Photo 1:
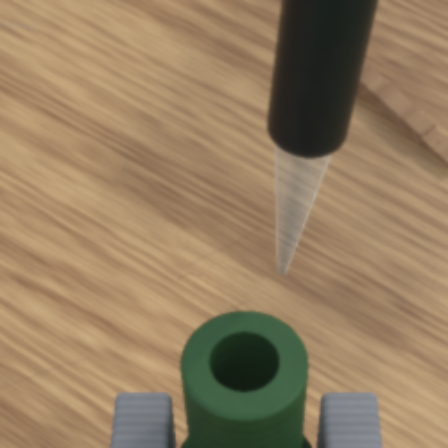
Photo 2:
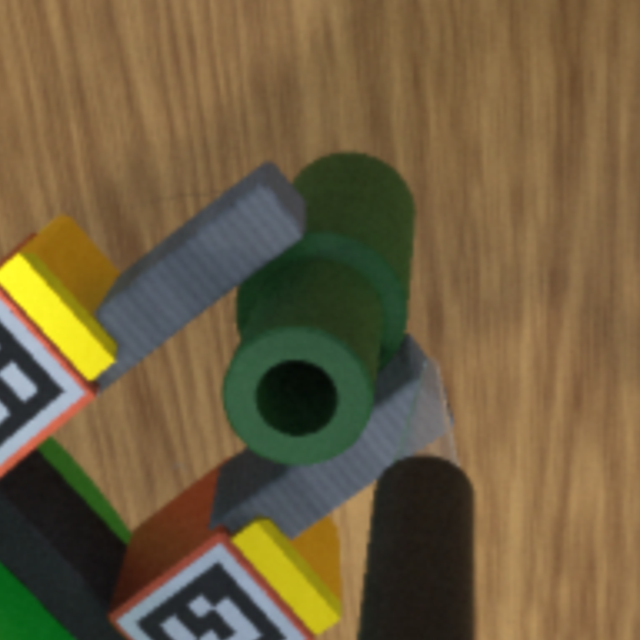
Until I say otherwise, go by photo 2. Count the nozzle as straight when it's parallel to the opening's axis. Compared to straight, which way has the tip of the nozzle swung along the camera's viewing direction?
Toward the camera

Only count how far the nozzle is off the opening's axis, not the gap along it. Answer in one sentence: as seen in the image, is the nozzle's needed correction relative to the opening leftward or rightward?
Its needed correction is leftward.

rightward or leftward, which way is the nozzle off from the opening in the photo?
rightward

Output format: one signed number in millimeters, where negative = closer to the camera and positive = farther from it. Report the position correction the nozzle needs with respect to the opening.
5.5
